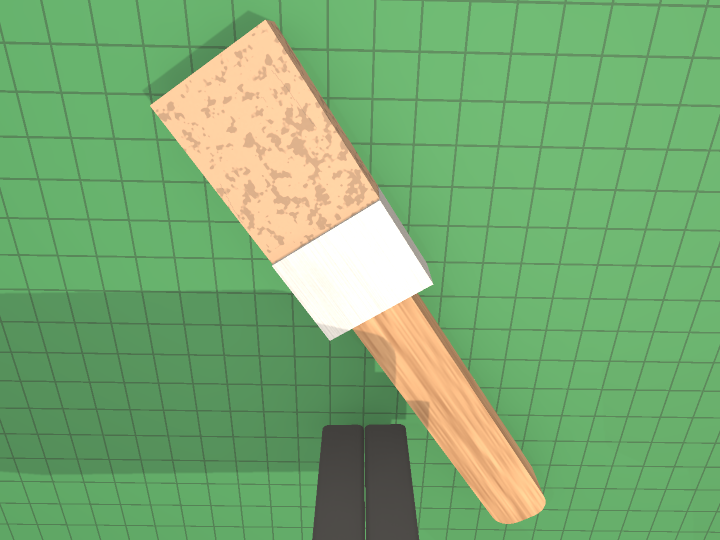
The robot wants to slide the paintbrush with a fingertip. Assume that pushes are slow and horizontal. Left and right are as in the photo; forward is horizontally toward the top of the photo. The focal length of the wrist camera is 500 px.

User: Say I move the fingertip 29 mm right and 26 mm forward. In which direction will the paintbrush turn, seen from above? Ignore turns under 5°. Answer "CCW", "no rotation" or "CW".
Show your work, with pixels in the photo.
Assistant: The push goes from (364, 440) to (465, 371).
In the photo, it goes mostly right.
The center of mass is at (381, 304).
The push's line passes below the center of mass.
Pushing right, below the center of mass, turns it counterclockwise.
Answer: CCW
